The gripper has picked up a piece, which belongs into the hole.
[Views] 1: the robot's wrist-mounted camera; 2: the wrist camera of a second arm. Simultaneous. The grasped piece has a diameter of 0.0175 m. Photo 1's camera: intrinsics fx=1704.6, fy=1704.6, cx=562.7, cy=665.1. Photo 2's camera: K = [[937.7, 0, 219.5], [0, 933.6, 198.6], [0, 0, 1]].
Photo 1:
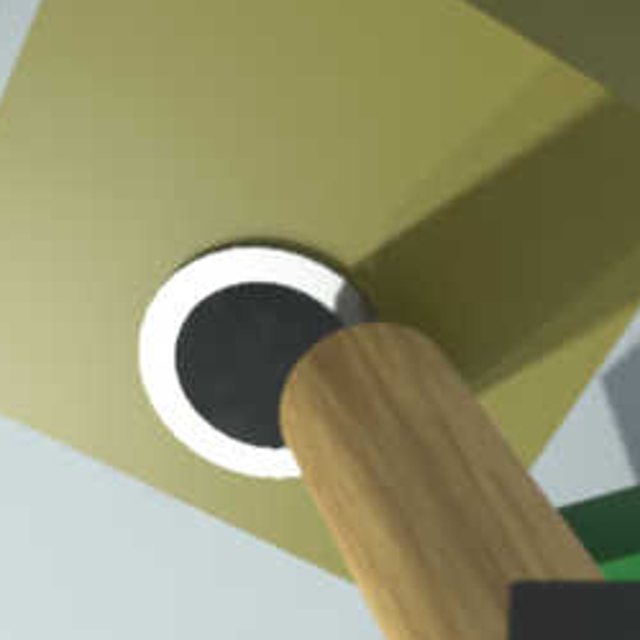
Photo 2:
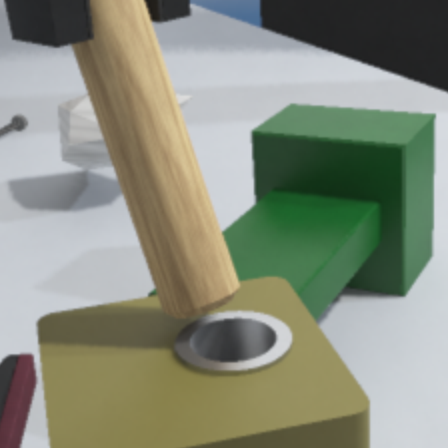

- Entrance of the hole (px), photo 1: (267, 367)
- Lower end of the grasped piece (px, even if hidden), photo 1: (364, 398)
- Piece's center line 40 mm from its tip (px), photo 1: (497, 617)
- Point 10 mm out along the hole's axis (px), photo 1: (252, 416)
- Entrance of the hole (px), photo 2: (233, 339)
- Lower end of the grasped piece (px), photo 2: (204, 306)
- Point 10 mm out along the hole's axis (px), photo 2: (230, 297)
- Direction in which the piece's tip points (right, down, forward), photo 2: [0.31, 0.94, 0.11]
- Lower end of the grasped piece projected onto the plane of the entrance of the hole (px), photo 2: (205, 322)
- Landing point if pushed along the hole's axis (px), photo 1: (368, 379)
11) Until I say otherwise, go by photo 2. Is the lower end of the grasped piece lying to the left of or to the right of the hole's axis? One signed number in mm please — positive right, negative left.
-5.7
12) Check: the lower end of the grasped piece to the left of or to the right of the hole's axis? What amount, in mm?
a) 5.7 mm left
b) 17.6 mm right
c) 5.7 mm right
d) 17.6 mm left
a
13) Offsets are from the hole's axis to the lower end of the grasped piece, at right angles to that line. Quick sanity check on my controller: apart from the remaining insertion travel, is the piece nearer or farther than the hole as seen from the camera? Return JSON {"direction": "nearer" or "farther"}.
{"direction": "farther"}
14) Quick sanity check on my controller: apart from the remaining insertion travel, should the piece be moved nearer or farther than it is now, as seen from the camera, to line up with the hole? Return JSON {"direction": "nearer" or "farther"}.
{"direction": "nearer"}
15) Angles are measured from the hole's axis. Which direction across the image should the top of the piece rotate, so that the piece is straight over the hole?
Right
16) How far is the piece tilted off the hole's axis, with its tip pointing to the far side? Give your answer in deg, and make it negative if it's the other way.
-15
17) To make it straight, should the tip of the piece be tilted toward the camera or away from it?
The tip should be tilted 15° away from the camera.
